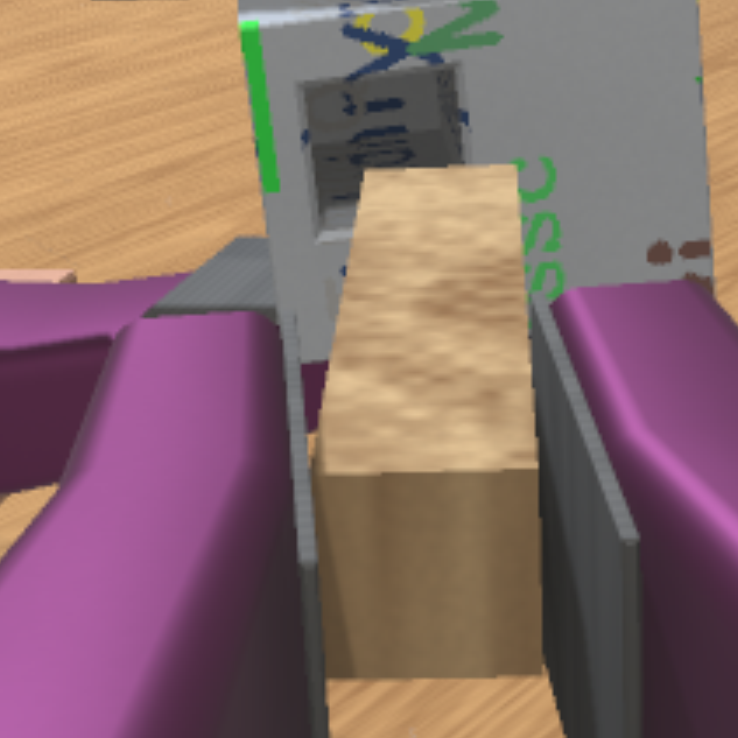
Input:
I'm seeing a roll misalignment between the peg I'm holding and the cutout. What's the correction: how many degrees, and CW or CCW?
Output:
4° CCW
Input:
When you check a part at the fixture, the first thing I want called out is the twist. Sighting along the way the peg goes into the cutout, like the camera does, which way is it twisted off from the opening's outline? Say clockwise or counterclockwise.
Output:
clockwise
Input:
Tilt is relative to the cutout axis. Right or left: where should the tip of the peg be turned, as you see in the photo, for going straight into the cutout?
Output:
left
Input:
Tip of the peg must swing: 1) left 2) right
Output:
1
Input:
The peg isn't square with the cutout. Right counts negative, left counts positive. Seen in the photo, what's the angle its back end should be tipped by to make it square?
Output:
-5°
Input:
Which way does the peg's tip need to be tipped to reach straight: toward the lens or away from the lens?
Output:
Toward the lens, by 4°.
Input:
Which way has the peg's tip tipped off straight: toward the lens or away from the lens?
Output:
Away from the lens, by 4°.
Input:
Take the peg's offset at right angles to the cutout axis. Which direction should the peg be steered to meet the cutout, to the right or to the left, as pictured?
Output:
It should be steered to the left.
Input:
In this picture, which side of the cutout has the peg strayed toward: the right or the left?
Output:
It has strayed toward the right.
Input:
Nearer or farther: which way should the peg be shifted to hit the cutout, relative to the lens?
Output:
Nearer
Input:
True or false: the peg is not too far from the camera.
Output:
False
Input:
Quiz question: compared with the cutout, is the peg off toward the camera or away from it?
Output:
Away from it
